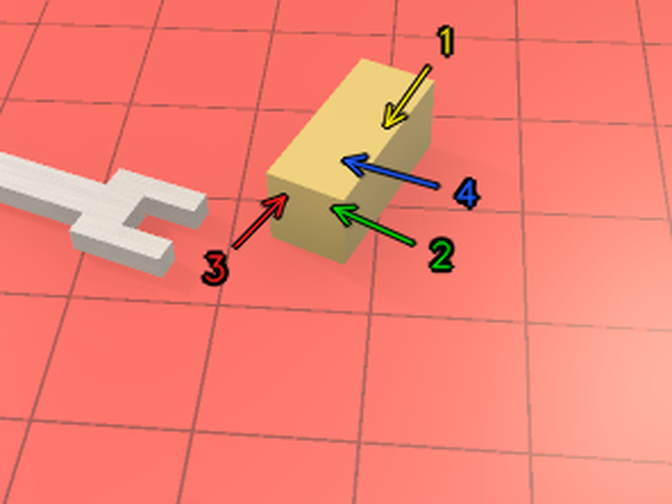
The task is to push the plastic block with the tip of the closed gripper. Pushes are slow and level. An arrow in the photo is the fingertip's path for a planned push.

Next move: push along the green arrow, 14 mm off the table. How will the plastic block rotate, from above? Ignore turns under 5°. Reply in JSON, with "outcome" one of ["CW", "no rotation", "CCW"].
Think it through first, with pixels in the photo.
The push goes from (412, 243) to (334, 208).
In the photo, it goes mostly left.
The center of mass is at (353, 158). Projected to the push's height, it's at (353, 163).
The push's line passes below the center of mass.
Pushing left, below the center of mass, turns it clockwise.
Answer: {"outcome": "CW"}
